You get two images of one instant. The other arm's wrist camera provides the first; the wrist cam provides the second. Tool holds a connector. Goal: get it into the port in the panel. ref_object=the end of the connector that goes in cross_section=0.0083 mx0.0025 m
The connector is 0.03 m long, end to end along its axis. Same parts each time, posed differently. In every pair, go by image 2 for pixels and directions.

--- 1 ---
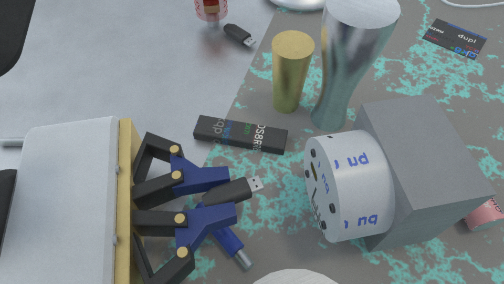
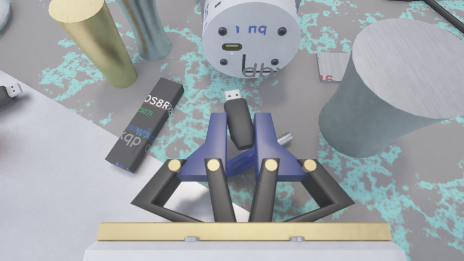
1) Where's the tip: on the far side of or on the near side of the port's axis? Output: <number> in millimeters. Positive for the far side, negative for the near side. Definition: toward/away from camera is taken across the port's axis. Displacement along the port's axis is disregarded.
2

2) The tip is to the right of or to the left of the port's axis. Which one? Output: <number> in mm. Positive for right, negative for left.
0

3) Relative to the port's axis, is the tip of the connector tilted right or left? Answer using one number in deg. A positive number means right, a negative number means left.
-11

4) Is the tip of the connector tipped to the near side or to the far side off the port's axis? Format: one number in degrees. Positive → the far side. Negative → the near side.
0

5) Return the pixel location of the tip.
[231, 91]

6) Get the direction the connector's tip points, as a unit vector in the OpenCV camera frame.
[-0.20, -0.89, 0.42]

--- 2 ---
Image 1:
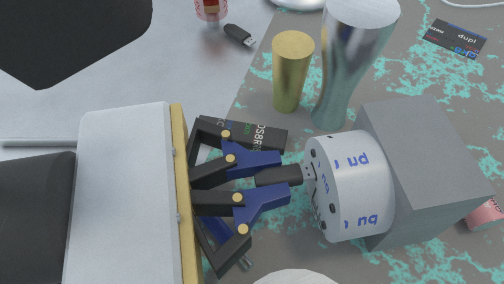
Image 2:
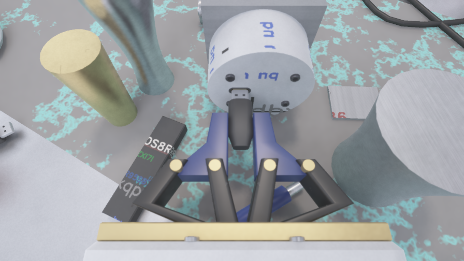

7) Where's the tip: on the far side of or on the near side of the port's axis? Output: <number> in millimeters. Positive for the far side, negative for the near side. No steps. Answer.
0

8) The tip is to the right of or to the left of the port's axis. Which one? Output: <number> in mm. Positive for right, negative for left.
0

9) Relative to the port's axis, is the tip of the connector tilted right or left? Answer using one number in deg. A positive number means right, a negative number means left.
0

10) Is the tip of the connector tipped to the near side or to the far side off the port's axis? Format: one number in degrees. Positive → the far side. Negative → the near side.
0

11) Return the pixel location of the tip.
[239, 91]

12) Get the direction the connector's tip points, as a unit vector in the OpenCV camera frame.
[0.00, -0.90, 0.43]

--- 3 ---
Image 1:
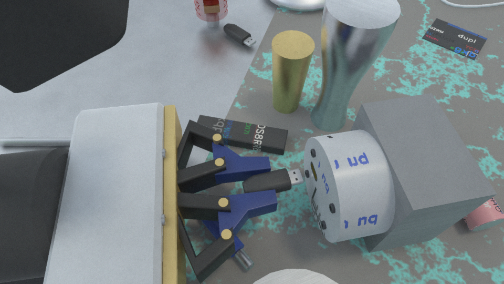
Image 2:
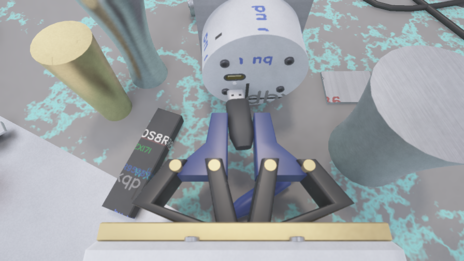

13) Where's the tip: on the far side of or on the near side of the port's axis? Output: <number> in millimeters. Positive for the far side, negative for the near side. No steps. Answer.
2

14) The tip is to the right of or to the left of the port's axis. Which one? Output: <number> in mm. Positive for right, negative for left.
0

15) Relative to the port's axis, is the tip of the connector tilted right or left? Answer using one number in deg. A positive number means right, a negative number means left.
-3

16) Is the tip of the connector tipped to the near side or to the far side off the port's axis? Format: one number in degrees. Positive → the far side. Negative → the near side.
0

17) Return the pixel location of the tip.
[235, 90]

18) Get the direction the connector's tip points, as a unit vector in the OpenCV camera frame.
[-0.11, -0.90, 0.41]
